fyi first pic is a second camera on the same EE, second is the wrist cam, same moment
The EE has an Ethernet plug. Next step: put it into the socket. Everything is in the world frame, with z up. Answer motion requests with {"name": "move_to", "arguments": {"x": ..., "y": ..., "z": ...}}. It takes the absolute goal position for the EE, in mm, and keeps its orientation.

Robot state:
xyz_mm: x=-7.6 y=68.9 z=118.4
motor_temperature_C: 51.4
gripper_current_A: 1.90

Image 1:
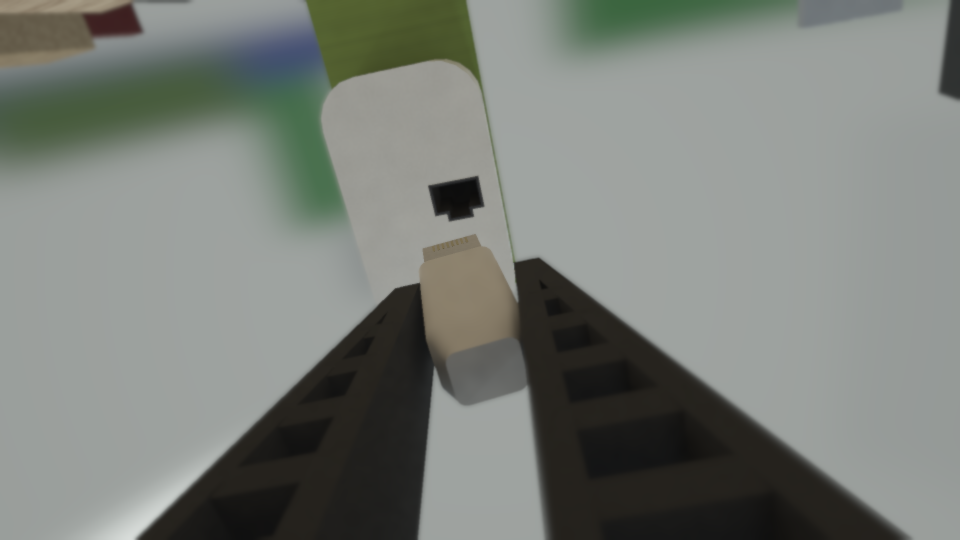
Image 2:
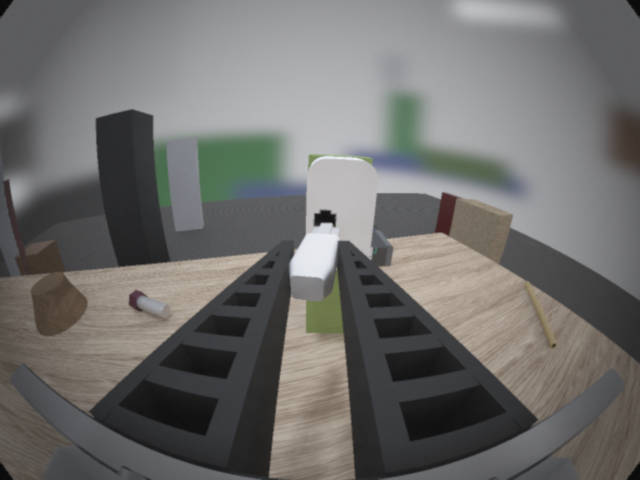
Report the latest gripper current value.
1.90 A

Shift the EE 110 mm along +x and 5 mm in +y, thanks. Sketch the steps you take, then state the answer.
Now at x=-7.6 y=68.9 z=118.4
Move by x=110.0 y=5.0 z=0.0
x: -7.6 + 110.0 = 102.4
y: 68.9 + 5.0 = 73.9
z: 118.4 + 0.0 = 118.4
=> {"name": "move_to", "arguments": {"x": 102.4, "y": 73.9, "z": 118.4}}
